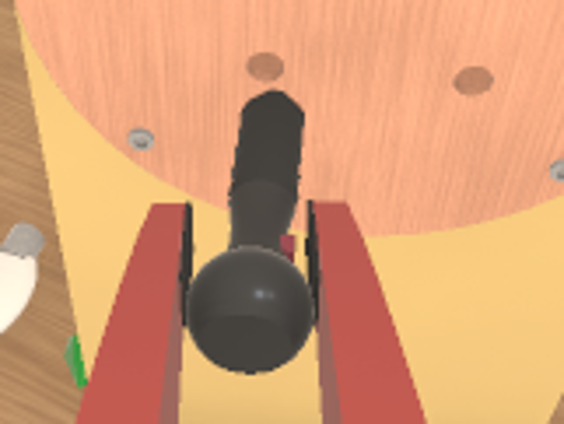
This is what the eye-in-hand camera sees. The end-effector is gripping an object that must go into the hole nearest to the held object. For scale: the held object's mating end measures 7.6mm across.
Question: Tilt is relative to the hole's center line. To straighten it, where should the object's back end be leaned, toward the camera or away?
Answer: It should be leaned away from the camera.
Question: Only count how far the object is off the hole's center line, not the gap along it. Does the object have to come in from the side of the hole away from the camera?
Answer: Yes
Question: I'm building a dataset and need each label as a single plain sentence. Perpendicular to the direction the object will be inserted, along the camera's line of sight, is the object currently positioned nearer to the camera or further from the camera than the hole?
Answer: It is positioned further from the camera.
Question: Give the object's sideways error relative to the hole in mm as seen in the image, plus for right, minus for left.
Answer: +2.7 mm
